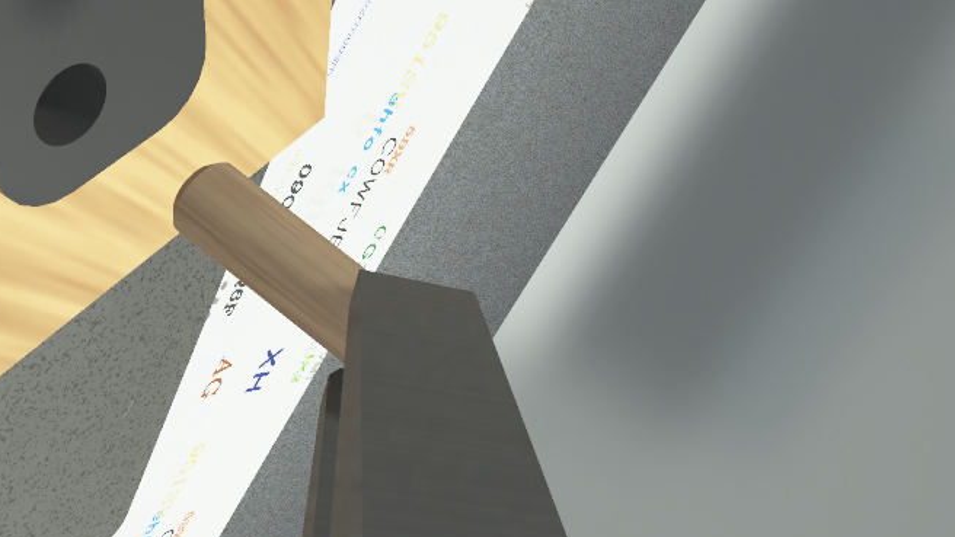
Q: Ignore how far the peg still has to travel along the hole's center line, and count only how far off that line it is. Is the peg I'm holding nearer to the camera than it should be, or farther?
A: It's nearer than it should be.

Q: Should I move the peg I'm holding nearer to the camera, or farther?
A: I should move it farther.

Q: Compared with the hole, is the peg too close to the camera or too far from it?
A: Too close

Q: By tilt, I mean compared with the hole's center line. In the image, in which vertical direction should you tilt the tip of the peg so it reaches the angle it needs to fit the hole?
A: Down

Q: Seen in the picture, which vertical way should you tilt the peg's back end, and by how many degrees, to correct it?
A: Up, 3°

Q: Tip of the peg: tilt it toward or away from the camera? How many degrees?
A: Away, 3°
